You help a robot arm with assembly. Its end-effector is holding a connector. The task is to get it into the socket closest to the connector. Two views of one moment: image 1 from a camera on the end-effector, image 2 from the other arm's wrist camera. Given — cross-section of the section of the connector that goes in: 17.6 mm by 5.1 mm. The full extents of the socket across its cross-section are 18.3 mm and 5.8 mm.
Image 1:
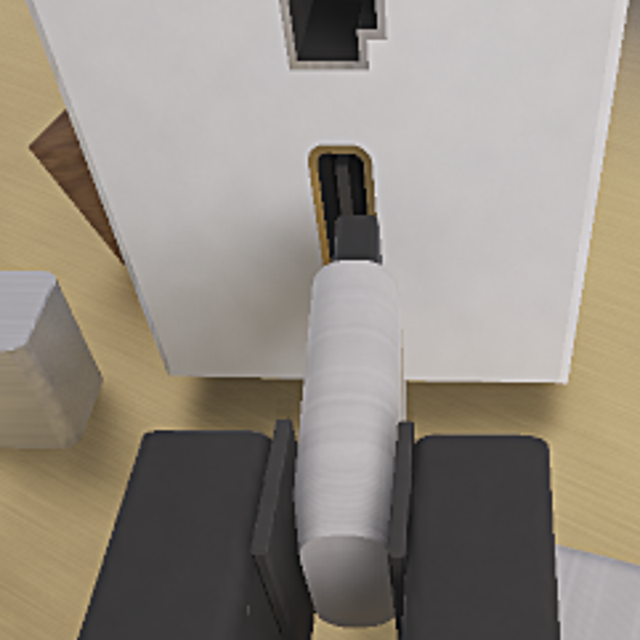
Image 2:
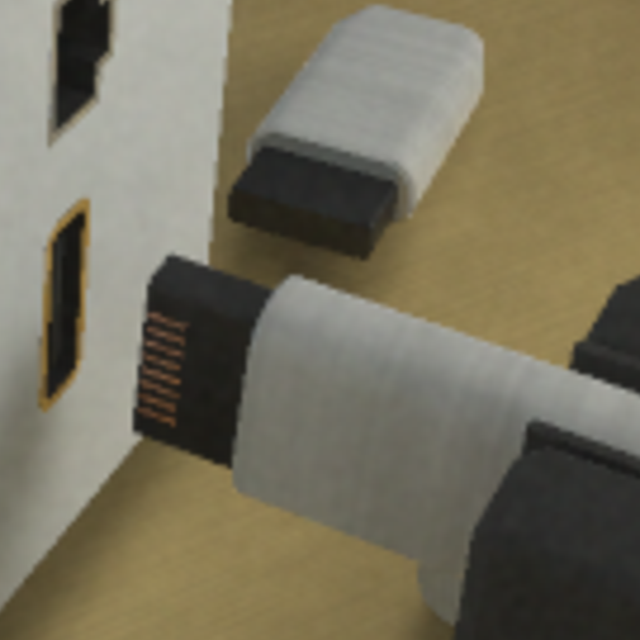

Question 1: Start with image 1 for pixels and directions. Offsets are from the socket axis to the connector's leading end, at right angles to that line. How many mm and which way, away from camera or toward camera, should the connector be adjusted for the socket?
2.2 mm toward the camera.
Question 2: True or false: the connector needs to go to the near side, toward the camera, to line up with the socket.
True
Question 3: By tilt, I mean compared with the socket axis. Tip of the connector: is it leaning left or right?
Left.
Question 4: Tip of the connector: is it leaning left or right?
Left.
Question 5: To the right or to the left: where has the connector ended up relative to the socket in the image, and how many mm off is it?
To the right, 3.2 mm
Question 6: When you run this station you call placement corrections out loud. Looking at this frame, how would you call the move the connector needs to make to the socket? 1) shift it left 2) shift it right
1
